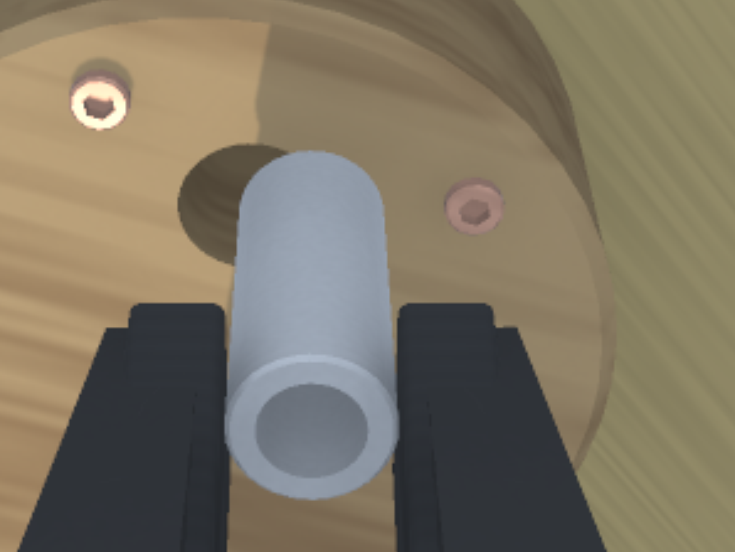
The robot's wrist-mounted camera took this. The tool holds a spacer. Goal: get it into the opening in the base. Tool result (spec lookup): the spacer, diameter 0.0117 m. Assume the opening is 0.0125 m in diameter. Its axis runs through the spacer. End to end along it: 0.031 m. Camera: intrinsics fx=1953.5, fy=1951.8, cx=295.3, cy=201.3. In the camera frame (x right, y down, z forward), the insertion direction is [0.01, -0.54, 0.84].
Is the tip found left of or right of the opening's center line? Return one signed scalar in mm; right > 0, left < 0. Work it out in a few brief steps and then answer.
Tip at (311, 215), opening at (251, 207)
Gap along the axis ≈ 6.9 mm
Pushed straight in, it lands at (311, 171)
Its miss has a component of 59.0 px right
Scale that way ≈ 11.89 px/mm
Offset = 59.0 / 11.89 = 5.0 mm
=> 5.0
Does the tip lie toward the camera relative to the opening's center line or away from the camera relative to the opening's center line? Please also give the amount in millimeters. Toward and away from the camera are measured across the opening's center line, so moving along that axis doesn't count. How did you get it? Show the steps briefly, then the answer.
Tip at (311, 215), opening at (251, 207)
Gap along the axis ≈ 6.9 mm
Pushed straight in, it lands at (311, 171)
Its miss has a component of 37.3 px toward the camera
Scale that way ≈ 10.05 px/mm
Offset = 37.3 / 10.05 = 3.7 mm
=> 3.7 mm toward
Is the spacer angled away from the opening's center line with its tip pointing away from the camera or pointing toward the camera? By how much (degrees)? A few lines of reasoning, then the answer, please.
Tip at (311, 215)
30 mm back along its center line: (311, 424)
If it were straight, that would be at (311, 456)
The difference has a component of 30.6 px toward the camera
At about 11.53 px/mm, that's 30.6 / 11.53 = 2.7 mm
Its rear end leans asin(2.7 / 30) = 5° that way, so its tip points away from the camera
=> 5 deg away
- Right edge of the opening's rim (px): (325, 208)
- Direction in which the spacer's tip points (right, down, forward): [0.01, -0.46, 0.89]
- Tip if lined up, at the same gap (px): (249, 252)
